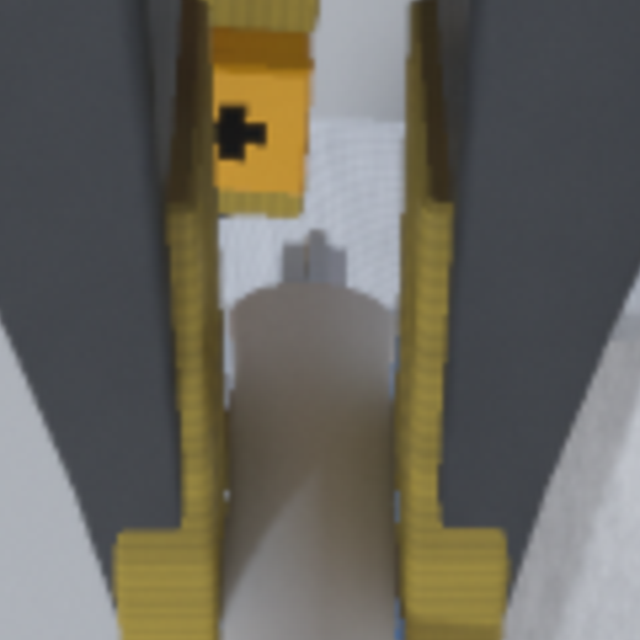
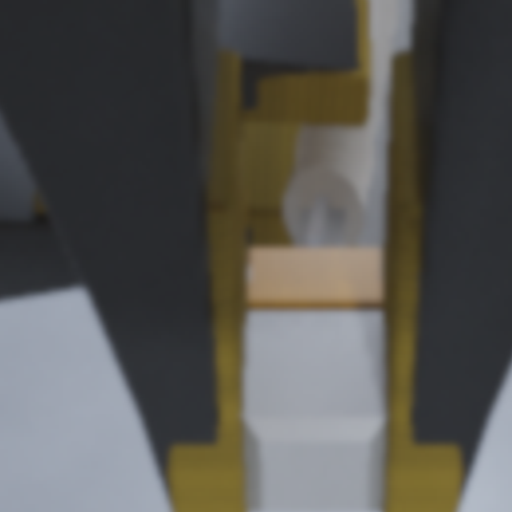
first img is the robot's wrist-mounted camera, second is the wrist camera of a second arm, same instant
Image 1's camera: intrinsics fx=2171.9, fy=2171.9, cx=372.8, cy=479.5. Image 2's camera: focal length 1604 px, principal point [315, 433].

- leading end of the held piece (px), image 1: [314, 251]
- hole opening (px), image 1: [232, 133]
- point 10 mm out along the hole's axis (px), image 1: [229, 214]
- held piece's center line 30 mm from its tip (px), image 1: [310, 589]
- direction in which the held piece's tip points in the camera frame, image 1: [-0.01, -0.80, 0.61]
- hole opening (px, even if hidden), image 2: [315, 294]
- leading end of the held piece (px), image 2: [315, 255]
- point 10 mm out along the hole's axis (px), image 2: [315, 228]
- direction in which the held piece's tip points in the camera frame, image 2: [-0.12, 0.71, -0.70]
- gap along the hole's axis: 13.7 mm
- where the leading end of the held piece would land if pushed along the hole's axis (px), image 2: [315, 343]
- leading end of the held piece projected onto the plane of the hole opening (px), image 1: [313, 138]
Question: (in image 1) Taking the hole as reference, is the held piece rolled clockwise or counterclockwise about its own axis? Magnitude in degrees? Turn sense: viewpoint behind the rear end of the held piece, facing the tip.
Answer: clockwise, 4.4°
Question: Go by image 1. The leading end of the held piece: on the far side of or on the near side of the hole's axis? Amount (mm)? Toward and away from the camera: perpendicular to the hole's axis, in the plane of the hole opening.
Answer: far side, 0.3 mm
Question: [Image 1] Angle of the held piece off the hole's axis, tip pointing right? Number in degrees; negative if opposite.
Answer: 0.6
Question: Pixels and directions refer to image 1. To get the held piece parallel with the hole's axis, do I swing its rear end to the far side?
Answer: no
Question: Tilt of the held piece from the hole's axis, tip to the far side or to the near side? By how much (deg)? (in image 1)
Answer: near side, 7.0°
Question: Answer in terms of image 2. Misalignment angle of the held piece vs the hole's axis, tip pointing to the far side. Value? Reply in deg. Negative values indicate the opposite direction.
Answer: 0.3
